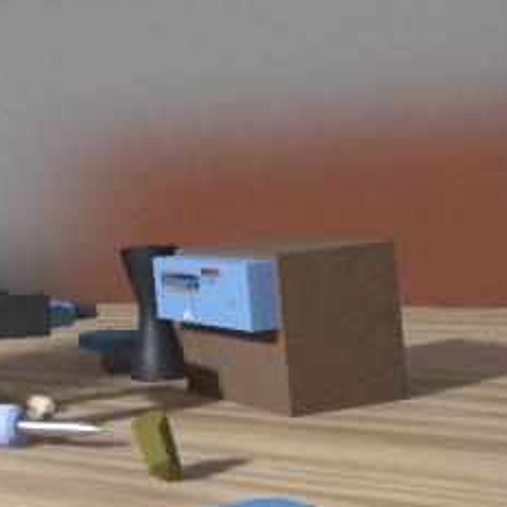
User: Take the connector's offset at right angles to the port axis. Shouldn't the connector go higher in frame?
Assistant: Yes
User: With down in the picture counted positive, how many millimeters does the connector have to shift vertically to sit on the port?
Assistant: -5.4 mm
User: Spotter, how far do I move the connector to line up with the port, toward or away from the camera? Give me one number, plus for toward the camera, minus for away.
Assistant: -5.2 mm
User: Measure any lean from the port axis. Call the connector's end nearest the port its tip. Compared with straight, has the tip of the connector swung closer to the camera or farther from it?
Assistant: closer
